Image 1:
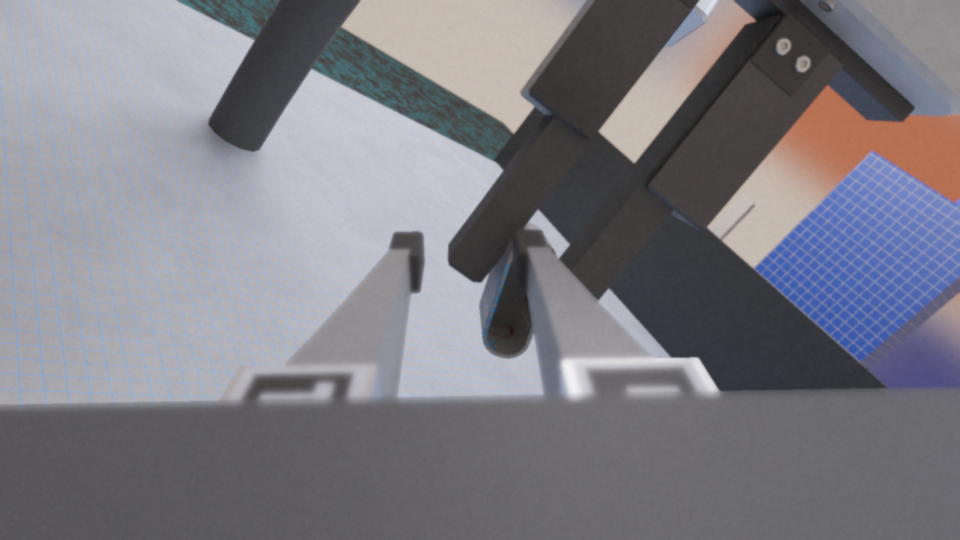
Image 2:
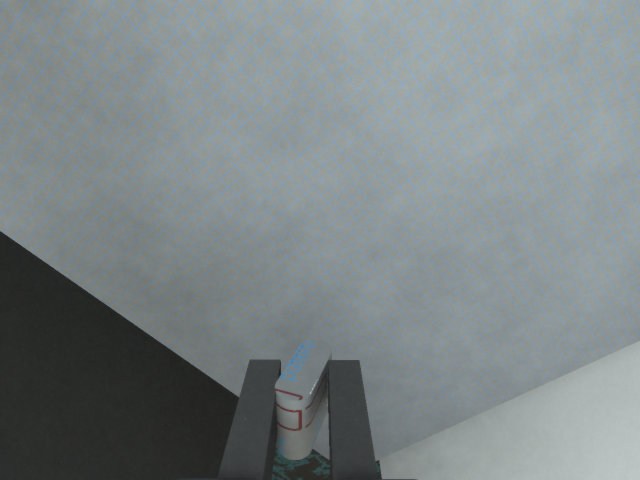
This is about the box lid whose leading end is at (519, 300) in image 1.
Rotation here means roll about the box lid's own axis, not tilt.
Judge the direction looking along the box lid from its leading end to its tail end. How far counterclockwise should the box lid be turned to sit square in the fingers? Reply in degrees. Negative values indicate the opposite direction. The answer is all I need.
-19
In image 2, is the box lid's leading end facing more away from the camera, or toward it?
away
